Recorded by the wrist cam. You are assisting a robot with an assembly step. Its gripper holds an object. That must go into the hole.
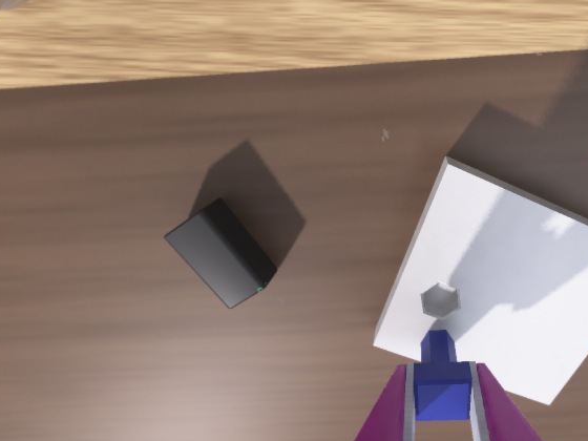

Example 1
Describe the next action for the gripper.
Swing the object's tail end 3.6° toward the camera, pivoting on its tip. Twist it 23.7° clockwise, as seen from its tail end. Move the object 2.0 mm right and 13.8 mm toward the camera. Then push it straight in.
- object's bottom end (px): (437,341)
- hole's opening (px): (440,301)
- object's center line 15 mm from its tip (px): (440,370)
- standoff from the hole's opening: 1.4 mm
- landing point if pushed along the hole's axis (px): (437,339)
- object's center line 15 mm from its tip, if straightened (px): (439,368)
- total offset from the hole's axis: 14.0 mm
